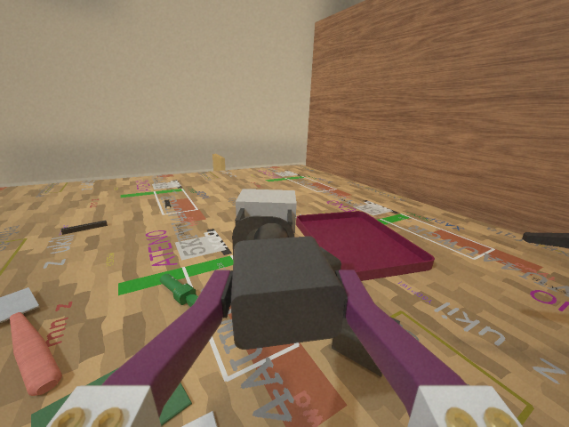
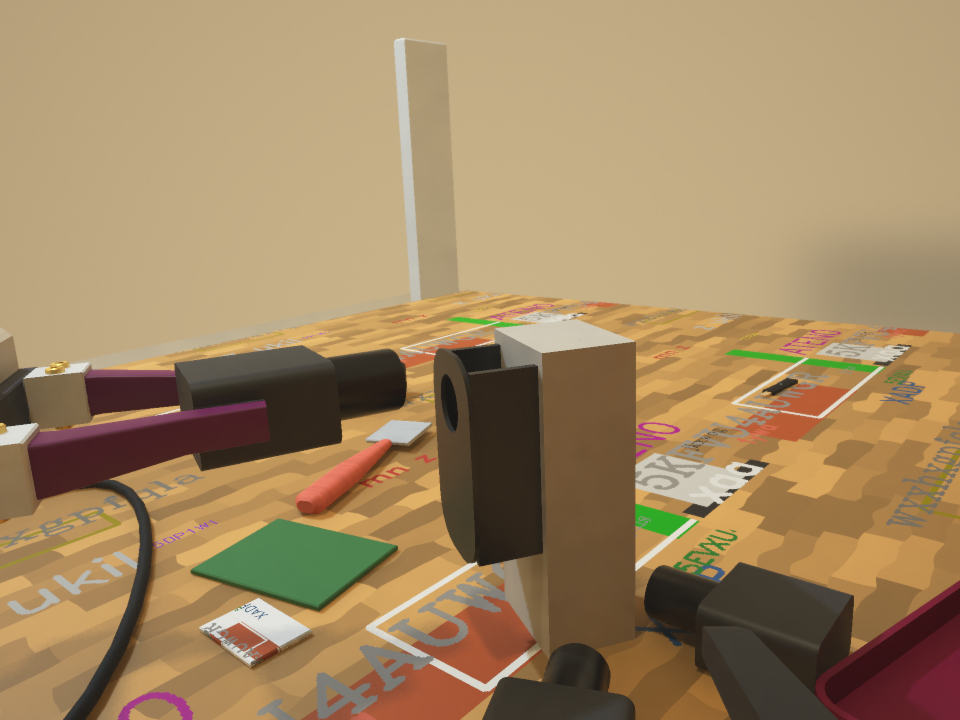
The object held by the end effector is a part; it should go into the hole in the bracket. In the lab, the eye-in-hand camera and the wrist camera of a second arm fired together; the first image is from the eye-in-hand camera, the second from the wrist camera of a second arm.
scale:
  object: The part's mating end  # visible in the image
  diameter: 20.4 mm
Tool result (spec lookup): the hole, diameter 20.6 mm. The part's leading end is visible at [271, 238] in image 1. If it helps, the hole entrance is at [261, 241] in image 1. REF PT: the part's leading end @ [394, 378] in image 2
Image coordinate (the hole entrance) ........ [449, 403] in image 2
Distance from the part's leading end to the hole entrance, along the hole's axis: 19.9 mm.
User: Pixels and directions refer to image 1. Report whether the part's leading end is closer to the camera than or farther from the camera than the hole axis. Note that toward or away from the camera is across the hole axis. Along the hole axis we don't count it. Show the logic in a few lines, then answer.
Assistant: Image 1: leading end at [271, 238], hole at [261, 241]
Image 2: leading end at [394, 378], hole at [449, 403]
Let g be the gap along the axis, d the offset away from image 1's camera, and s the offset to the right in image 1
s ≈ 5.9 mm
In image 1 it looks -3.2 mm out along the axis: 0.47 g + 0.88 d - 0.03 s = -3.2
In image 2 it looks 16.4 mm out along the axis: 0.97 g + 0.11 d - 0.23 s = 16.4
Solving: g = 19.9 mm, d = -14.1 mm
So: closer
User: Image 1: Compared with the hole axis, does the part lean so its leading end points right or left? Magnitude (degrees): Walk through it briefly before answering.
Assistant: Leading end at [271, 238]
50 mm back along its center line: [283, 293]
If it were straight, that would be at [265, 293]
The difference has a component of 18.6 px right
At about 2.43 px/mm, that's 18.6 / 2.43 = 7.7 mm
Its rear end leans asin(7.7 / 50) = 9° that way, so its leading end points left
So: left, 9°
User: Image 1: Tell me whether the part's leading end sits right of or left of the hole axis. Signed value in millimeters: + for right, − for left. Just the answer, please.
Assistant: 5.9
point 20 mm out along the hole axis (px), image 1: [258, 257]
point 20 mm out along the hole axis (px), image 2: [392, 411]
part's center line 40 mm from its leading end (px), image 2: [271, 399]
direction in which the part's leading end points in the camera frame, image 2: [0.88, -0.15, 0.44]
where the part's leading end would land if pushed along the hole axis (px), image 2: [453, 371]
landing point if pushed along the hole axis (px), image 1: [272, 224]
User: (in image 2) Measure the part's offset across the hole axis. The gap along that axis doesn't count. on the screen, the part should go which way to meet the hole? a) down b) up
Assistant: a
